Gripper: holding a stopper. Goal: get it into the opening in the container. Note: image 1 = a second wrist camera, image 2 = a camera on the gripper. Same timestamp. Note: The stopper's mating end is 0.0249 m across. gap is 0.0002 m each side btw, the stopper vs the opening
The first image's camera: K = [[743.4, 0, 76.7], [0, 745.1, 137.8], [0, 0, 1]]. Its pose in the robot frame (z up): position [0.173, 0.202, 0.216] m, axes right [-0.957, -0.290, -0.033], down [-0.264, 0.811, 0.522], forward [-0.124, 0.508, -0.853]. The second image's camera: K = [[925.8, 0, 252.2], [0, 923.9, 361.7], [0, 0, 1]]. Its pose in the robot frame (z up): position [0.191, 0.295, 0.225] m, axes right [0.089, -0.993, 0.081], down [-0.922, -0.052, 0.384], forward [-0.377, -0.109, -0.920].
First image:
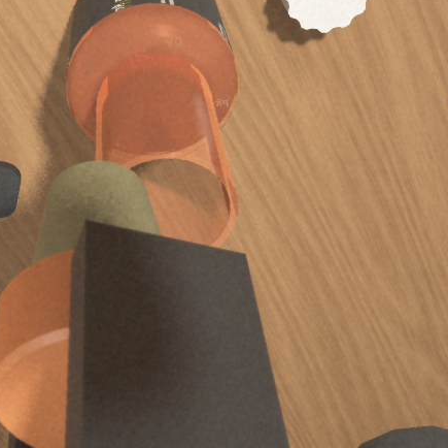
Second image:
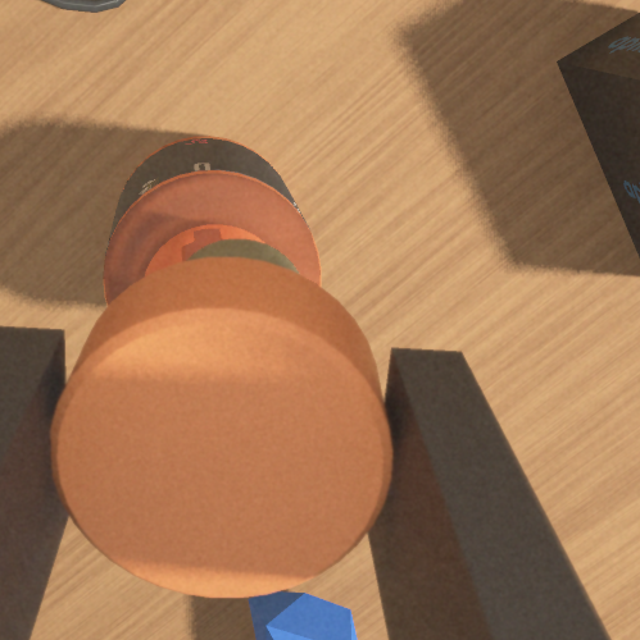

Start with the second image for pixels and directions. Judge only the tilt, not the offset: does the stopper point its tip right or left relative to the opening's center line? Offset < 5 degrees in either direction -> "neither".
right

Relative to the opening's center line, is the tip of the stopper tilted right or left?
right

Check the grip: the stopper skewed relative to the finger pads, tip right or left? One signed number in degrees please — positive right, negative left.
1.8

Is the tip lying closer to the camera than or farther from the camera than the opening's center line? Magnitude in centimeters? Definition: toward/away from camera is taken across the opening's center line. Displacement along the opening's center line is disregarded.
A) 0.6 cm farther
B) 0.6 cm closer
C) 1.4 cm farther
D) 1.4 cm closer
D

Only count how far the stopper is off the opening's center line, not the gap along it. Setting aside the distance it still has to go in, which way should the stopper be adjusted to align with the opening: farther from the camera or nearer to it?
Farther

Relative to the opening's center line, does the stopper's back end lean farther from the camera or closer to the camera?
farther

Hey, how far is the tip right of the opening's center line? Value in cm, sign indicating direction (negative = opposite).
0.4

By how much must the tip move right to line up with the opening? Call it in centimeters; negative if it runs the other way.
-0.4
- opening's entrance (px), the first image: (165, 212)
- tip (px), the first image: (97, 199)
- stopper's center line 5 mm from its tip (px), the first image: (98, 217)
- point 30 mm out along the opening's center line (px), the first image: (178, 323)
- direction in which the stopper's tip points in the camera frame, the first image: [-0.01, -0.62, 0.78]
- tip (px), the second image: (238, 302)
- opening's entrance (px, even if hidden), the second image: (227, 387)
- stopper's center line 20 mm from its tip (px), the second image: (231, 365)
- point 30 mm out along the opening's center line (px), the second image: (241, 488)
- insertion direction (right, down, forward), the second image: [-0.08, -0.38, 0.92]
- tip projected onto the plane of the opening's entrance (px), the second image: (237, 297)
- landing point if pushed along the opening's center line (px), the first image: (97, 192)

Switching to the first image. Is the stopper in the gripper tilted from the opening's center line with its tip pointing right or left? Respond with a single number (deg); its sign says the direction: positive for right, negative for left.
-2.0
